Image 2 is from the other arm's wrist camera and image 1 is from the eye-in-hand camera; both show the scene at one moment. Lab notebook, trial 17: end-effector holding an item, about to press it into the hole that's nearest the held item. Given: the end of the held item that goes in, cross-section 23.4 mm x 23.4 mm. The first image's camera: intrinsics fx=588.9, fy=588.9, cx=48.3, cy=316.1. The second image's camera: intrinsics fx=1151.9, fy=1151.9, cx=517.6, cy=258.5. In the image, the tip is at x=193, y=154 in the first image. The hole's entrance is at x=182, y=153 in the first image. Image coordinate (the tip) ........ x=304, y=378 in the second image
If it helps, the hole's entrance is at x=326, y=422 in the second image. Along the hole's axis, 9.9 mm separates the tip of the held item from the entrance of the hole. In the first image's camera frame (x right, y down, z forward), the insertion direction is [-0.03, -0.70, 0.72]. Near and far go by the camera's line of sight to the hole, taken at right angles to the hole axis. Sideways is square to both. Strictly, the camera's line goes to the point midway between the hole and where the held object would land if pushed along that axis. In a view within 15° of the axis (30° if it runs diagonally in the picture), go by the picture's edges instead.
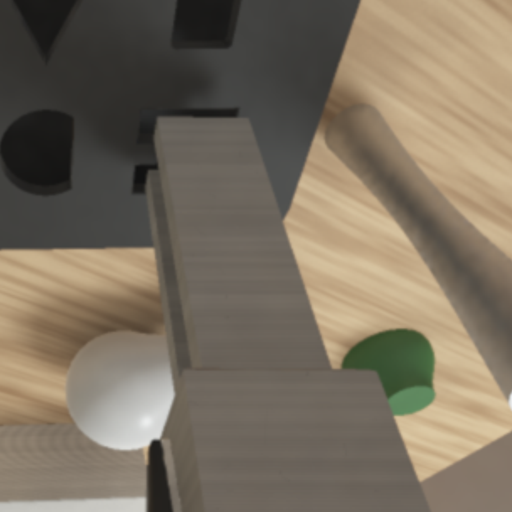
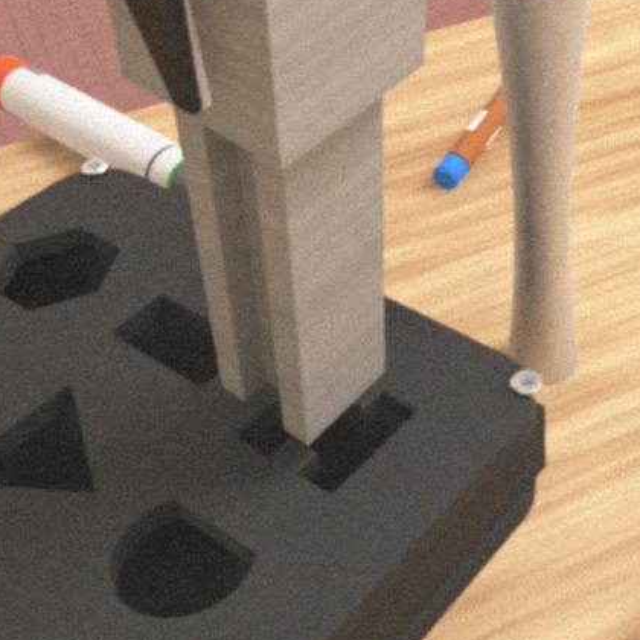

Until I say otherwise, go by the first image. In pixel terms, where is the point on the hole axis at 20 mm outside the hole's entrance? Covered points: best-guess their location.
x=196, y=190
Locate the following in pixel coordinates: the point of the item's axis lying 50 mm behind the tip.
x=226, y=296
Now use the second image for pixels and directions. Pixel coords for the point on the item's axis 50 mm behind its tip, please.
x=288, y=205
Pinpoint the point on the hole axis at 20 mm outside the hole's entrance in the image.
x=313, y=355
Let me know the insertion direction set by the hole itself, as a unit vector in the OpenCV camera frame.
[0.02, 0.76, 0.65]
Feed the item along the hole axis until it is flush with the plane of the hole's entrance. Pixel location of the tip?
x=310, y=411
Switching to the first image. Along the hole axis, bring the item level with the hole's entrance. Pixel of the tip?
x=186, y=137
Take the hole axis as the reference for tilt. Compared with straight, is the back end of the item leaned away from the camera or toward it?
Away from the camera
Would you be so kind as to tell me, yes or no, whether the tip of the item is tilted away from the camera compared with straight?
No
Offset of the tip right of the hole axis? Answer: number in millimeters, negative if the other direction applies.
2.7
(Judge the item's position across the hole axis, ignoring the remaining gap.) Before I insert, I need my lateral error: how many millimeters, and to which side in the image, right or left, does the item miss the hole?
2.7 mm, right
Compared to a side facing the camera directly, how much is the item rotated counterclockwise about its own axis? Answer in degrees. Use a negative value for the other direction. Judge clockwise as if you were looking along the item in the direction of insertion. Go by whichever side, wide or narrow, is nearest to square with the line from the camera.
-21
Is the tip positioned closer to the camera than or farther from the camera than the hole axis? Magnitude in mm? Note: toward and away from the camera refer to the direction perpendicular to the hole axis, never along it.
closer, 4.2 mm
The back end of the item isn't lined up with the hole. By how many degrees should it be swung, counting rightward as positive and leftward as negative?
+6°
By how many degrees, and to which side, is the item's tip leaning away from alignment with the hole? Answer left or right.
6 degrees, right
